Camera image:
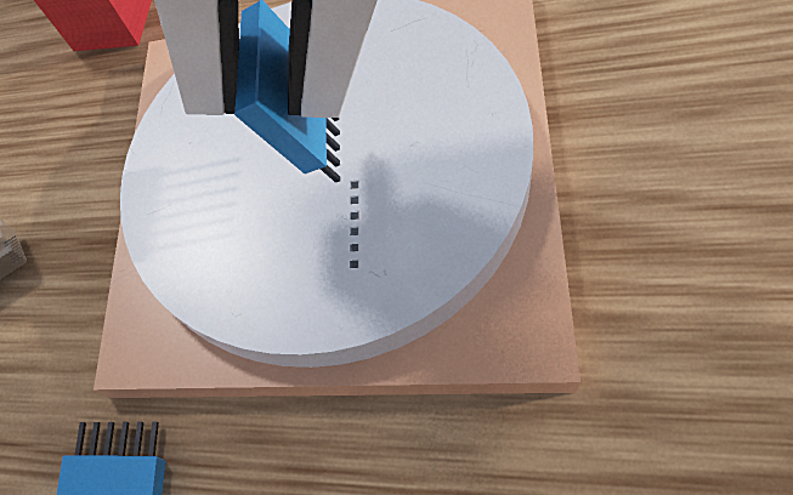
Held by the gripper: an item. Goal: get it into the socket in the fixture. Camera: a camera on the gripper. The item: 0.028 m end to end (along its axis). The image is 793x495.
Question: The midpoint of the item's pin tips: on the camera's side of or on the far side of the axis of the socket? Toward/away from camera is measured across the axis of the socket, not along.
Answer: Far side
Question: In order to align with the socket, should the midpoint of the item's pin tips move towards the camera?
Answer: Yes
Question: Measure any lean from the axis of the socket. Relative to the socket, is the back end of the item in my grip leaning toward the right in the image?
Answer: No
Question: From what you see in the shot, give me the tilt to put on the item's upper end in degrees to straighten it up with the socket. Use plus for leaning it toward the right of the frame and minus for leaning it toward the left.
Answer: 18°
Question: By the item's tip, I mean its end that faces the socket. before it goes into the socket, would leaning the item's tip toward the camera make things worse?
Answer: yes
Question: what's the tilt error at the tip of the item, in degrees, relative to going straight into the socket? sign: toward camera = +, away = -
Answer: +7°
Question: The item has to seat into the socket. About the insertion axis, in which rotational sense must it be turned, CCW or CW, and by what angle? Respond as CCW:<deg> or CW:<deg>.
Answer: CW:2
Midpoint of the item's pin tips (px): [337, 140]
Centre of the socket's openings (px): [354, 223]
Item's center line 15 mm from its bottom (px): [292, 98]
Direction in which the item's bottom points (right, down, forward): [0.60, 0.36, 0.71]
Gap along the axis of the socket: 11.0 mm
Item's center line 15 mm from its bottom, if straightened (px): [320, 91]
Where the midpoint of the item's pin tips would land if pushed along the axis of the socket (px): [348, 171]
